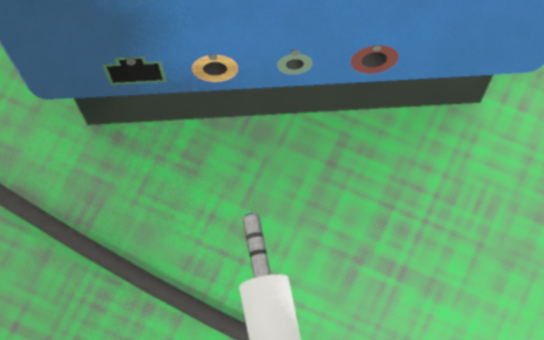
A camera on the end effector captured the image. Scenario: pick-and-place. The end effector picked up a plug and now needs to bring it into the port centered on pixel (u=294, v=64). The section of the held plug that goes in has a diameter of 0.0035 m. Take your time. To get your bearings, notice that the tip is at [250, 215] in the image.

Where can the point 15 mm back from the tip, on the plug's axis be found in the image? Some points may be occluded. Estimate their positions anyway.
[264, 287]

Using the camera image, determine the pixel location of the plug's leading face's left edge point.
[244, 216]

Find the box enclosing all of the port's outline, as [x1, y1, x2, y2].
[285, 58, 303, 69]

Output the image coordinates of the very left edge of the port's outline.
[285, 64]

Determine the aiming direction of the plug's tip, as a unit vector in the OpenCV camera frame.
[-0.20, -0.97, 0.15]

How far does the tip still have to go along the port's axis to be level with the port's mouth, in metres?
0.0447 m

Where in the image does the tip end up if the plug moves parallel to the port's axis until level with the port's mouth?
[239, 14]

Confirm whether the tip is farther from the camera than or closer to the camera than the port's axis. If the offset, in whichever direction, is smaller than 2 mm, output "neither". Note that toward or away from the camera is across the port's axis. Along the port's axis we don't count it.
closer

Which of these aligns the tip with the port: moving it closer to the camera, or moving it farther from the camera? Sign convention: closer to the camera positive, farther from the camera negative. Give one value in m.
-0.0193

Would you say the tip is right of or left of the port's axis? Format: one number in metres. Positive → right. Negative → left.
-0.0115

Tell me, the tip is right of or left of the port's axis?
left

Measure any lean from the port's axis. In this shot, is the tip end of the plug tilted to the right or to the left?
It's tilted to the left.

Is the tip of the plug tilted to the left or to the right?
The tip is tilted to the left.

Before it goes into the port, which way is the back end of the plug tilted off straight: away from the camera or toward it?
The back end is tilted 3° away from the camera.
